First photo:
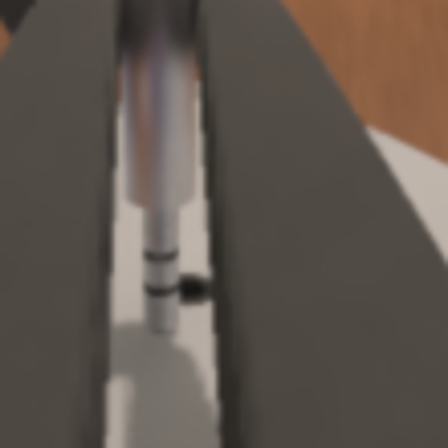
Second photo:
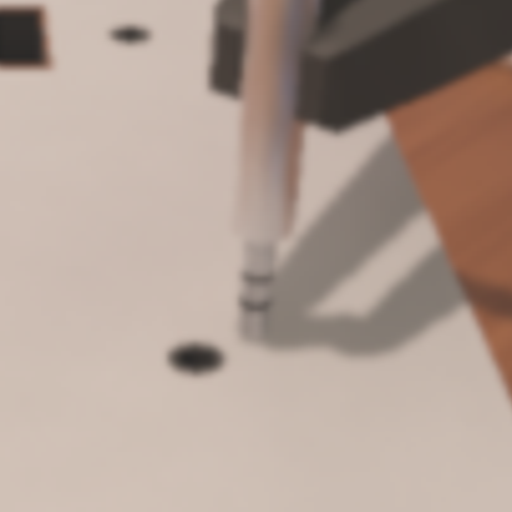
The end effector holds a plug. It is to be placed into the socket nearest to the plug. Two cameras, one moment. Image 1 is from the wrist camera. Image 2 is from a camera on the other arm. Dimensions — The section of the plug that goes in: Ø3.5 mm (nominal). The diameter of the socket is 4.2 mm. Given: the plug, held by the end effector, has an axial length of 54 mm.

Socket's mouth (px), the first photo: (186, 289)
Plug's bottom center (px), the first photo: (161, 327)
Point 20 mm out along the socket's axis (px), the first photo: (194, 103)
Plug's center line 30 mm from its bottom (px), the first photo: (158, 33)
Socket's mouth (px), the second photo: (196, 358)
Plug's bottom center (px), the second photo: (251, 333)
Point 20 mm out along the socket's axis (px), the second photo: (201, 198)
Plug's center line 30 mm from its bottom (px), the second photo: (275, 93)
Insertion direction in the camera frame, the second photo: [-0.05, 0.85, 0.53]
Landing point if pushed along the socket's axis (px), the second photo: (251, 335)
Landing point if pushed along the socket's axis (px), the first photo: (161, 329)
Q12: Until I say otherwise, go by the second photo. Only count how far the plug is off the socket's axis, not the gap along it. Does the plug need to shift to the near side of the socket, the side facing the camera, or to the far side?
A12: near
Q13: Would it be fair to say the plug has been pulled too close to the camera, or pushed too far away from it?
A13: pushed
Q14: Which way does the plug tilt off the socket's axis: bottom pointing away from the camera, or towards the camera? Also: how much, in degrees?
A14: Away, 1.3°
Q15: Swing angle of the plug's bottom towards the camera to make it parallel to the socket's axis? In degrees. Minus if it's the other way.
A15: 1.3
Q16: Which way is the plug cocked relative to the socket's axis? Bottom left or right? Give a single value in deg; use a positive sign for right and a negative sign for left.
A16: -2.3
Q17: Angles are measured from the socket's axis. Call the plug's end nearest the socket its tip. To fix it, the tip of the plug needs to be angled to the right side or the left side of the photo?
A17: It needs to be angled to the right side.
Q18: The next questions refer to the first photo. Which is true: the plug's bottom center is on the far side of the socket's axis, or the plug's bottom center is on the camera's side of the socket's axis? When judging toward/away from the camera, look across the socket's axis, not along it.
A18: Camera's side
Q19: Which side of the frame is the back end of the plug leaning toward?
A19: Left
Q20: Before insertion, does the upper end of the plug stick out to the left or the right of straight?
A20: left
